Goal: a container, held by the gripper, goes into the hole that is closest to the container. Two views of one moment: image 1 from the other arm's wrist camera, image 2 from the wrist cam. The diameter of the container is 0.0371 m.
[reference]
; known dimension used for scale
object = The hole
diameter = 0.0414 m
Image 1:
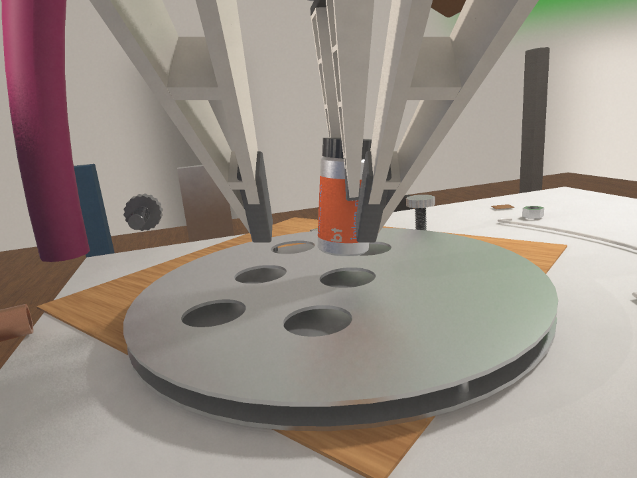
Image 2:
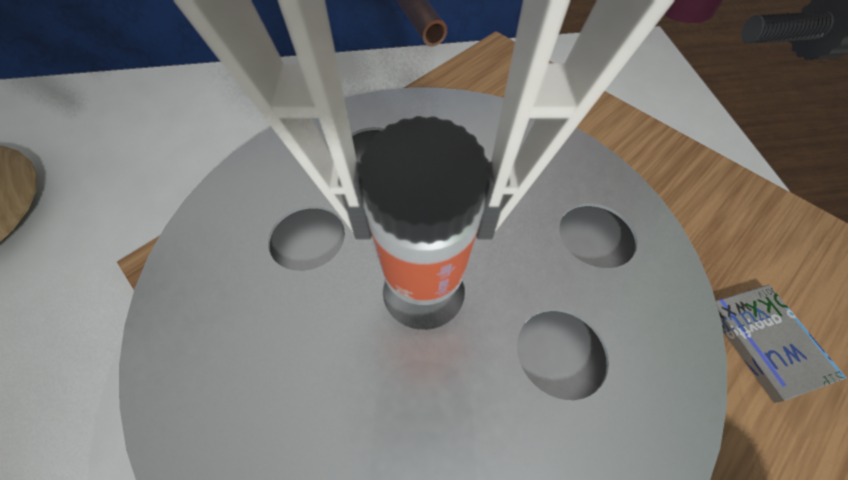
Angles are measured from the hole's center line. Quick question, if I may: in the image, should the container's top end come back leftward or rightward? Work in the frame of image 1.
It should come back 7° leftward.
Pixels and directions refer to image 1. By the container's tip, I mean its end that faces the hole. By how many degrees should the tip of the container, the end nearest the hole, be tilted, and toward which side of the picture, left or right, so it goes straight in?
7° to the right
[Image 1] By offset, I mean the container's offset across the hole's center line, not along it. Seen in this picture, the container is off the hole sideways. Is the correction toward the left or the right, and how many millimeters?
Toward the right, 2 mm
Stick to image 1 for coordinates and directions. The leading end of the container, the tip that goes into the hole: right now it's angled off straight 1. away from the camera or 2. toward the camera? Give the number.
2
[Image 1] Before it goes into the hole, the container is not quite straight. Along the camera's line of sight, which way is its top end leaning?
Away from the camera
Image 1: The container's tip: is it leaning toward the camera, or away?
toward
